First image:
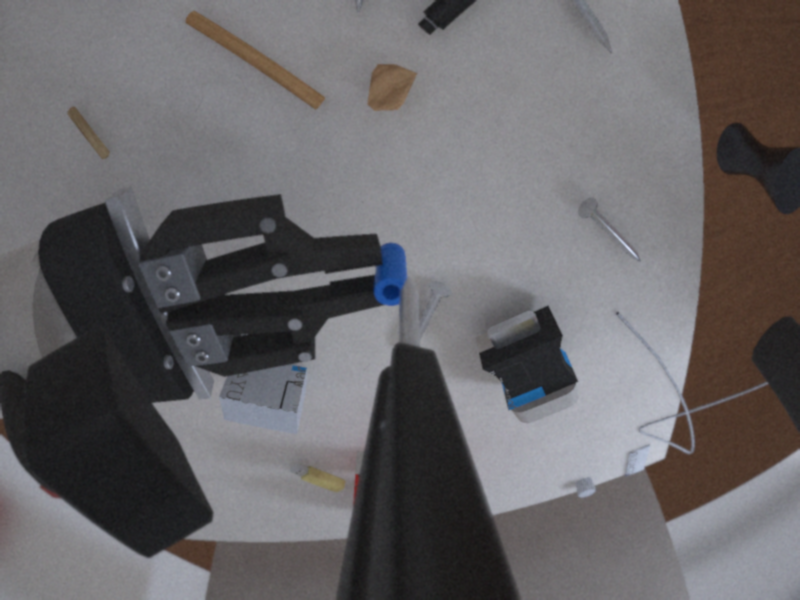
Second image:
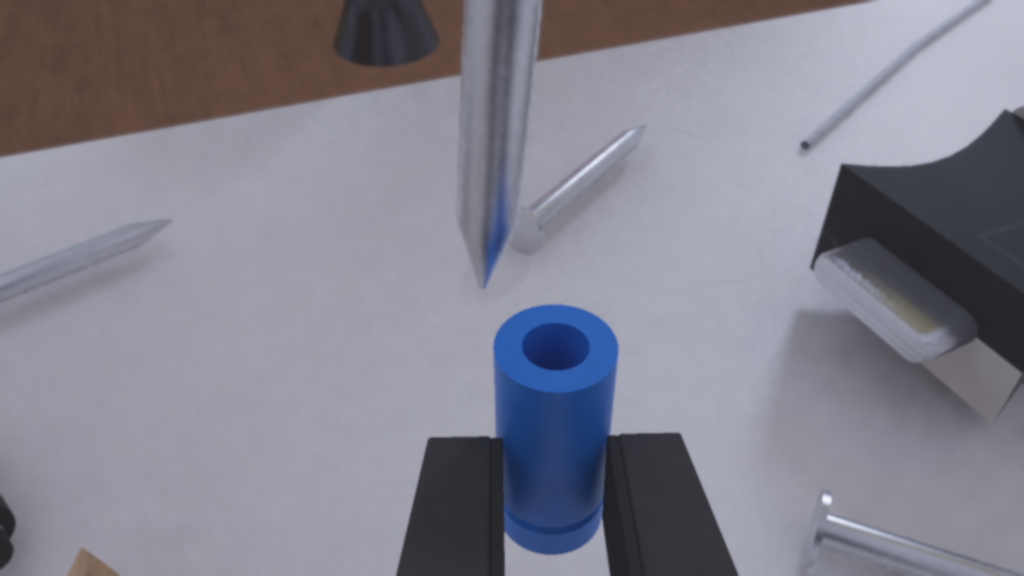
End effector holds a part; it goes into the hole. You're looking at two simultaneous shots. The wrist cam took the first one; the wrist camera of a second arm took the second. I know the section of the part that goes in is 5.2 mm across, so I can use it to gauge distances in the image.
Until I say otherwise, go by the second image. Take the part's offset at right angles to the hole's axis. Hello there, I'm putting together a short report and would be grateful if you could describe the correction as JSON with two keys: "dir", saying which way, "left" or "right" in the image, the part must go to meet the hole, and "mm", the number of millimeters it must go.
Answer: {"dir": "right", "mm": 6.2}
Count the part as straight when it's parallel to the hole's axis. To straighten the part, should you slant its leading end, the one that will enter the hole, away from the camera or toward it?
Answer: toward
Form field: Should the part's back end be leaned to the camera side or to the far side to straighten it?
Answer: The back end should be leaned 2° to the far side.
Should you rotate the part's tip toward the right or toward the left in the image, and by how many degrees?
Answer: Toward the right, 5°
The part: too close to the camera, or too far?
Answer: Too far
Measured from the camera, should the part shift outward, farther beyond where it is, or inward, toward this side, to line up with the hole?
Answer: Inward
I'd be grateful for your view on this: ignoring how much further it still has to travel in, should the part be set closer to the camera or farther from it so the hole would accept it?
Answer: closer
